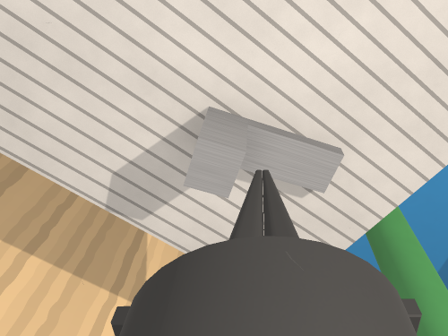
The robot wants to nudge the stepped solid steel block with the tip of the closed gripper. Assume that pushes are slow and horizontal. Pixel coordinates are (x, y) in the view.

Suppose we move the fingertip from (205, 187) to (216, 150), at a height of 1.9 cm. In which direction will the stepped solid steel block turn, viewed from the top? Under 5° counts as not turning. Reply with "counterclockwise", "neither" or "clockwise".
clockwise
